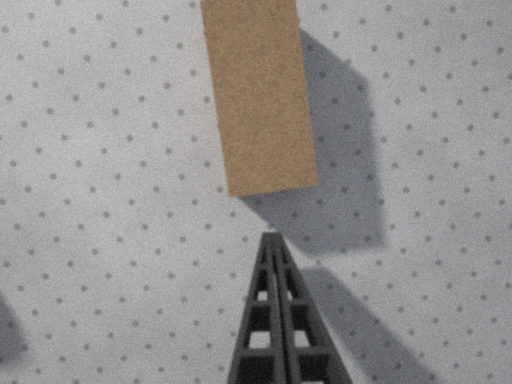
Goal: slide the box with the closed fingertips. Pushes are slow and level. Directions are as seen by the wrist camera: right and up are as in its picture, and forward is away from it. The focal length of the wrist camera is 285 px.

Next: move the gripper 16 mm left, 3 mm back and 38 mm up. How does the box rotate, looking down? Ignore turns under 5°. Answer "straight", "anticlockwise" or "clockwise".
clockwise
